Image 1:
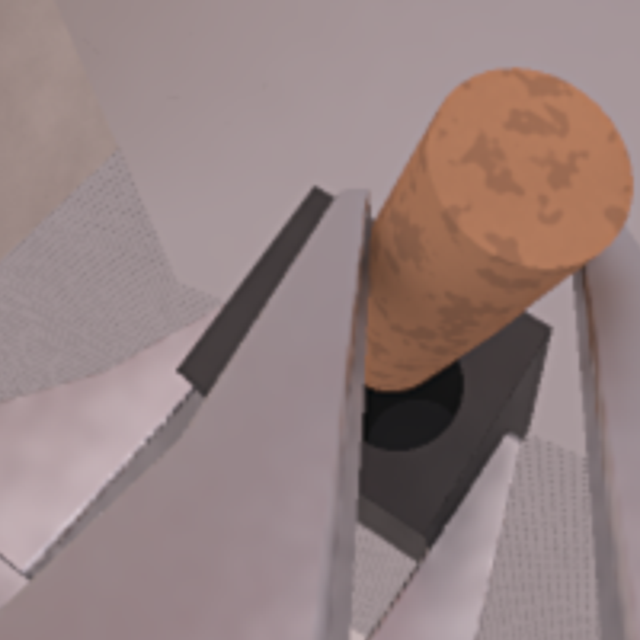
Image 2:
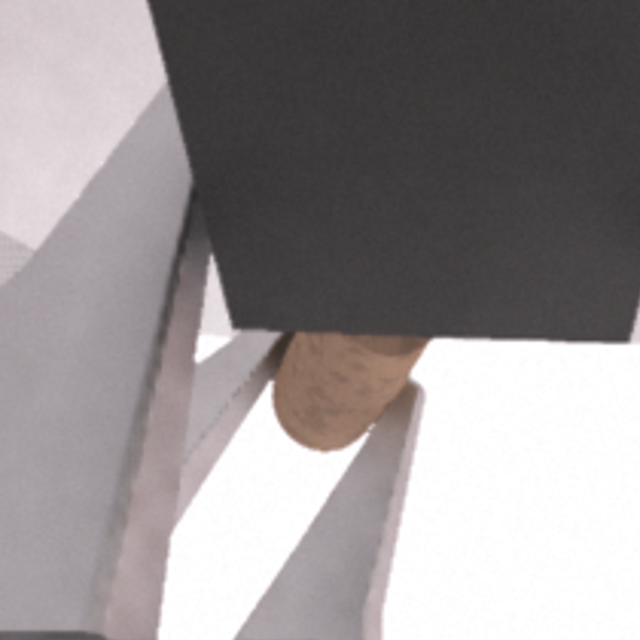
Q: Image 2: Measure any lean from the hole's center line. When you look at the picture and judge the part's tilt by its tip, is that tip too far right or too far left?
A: The tip is too far right.
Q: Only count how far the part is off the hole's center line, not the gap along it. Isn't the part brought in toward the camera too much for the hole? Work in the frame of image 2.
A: No
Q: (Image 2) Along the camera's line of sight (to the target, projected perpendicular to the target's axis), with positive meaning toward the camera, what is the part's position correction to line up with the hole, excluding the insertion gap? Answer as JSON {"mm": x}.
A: {"mm": 1.4}
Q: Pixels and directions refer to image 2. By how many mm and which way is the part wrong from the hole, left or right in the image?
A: 1.2 mm right
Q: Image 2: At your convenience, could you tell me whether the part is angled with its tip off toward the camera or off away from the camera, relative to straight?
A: Toward
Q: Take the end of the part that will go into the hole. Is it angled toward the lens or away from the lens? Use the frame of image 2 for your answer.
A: Toward the lens
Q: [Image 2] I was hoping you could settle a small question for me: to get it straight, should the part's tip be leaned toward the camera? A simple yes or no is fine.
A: No
